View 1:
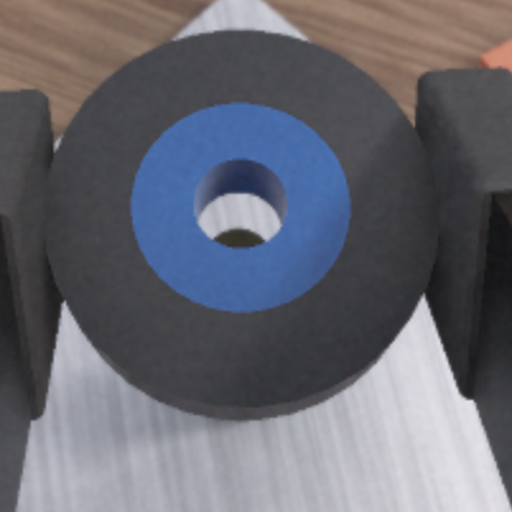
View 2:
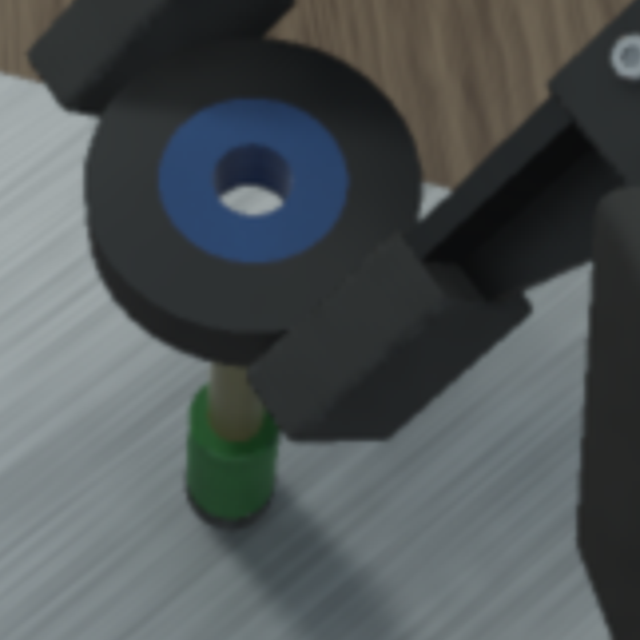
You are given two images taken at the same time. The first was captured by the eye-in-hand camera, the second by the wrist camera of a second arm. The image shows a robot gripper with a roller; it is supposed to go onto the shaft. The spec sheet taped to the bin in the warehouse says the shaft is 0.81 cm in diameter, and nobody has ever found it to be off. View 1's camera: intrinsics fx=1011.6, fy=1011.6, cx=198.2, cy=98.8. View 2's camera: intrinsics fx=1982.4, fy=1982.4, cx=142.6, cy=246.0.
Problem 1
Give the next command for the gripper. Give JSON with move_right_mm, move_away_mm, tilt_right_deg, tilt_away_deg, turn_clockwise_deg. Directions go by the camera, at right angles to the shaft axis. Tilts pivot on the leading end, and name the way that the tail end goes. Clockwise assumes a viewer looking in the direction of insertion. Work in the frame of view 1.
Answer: {"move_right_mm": -0.1, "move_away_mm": 0.0, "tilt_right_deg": -1, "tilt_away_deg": 0, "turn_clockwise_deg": 0}

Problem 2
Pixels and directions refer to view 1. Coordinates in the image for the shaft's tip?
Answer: (238, 261)

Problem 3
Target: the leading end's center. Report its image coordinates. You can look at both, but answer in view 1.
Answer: (239, 233)

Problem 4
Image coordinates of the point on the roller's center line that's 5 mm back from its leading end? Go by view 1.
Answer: (239, 218)

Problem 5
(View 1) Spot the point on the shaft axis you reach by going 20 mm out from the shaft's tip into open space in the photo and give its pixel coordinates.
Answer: (236, 204)

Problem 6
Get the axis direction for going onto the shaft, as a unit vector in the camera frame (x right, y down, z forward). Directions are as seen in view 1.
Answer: [0.04, 0.42, 0.90]

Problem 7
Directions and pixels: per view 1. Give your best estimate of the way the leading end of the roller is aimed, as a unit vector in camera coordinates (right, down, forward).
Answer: [0.02, 0.42, 0.91]

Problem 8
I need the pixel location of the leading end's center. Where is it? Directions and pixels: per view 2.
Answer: (250, 220)

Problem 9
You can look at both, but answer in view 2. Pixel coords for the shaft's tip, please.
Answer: (247, 261)

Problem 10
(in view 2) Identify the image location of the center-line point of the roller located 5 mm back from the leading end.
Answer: (251, 200)

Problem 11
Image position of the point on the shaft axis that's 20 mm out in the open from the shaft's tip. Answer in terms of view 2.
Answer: (254, 182)

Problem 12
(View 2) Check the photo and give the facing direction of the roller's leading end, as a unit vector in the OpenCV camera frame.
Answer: [0.02, 0.46, 0.89]

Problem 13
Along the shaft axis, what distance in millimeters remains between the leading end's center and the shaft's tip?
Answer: 10.4 mm

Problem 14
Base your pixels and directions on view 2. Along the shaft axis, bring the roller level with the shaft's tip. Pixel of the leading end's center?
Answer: (246, 260)

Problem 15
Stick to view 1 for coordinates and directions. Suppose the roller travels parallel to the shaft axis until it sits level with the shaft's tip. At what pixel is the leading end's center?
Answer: (239, 261)
